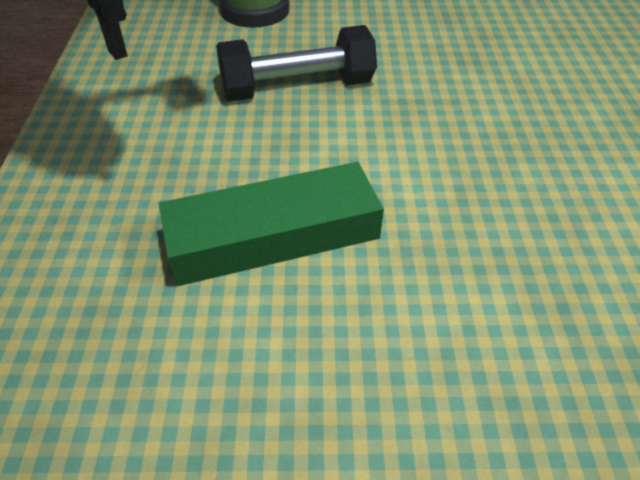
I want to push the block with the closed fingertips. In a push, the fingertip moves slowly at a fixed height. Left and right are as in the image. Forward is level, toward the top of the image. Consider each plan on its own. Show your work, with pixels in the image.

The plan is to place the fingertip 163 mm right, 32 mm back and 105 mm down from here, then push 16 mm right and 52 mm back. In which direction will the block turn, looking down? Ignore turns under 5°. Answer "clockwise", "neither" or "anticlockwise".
Center of mass: [272, 221]
Path: [319, 178] to [338, 220]
Looking along the push, its line passes 56 mm left of the center of mass.
Pushing on the left turns it clockwise.
Answer: clockwise

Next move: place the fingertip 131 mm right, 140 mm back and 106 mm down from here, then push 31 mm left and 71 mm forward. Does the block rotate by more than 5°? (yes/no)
Center of mass: [272, 221]
Path: [279, 273] to [247, 208]
Looking along the push, its line passes 12 mm left of the center of mass.
Pushing on the left turns it clockwise.
Answer: yes

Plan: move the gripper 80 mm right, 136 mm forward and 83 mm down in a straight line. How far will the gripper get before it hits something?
Path of the gripper's tip: [118, 53] to [242, 55]
Height above the table: 114 mm to 31 mm
After 132 mm, a finger hits the dumbbell at [221, 54].
Answer: About 132 mm

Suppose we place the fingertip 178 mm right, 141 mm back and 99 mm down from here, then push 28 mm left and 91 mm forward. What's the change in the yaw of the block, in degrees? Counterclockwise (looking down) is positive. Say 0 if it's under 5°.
Center of mass: [272, 221]
Path: [338, 269] to [304, 188]
Looking along the push, its line passes 38 mm right of the center of mass.
Pushing on the right turns it counterclockwise.
Answer: 41

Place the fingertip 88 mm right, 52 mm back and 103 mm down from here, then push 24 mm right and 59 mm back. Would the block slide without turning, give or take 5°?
Center of mass: [272, 221]
Path: [234, 191] to [256, 242]
Looking along the push, its line passes 18 mm right of the center of mass.
Pushing on the right turns it counterclockwise.
Answer: No

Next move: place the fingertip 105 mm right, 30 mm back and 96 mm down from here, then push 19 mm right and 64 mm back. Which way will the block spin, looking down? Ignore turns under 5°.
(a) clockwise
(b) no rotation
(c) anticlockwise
Center of mass: [272, 221]
Path: [256, 169] to [273, 221]
Looking along the push, its line passes 1 mm left of the center of mass.
That leaves almost no lever to turn it.
Answer: b
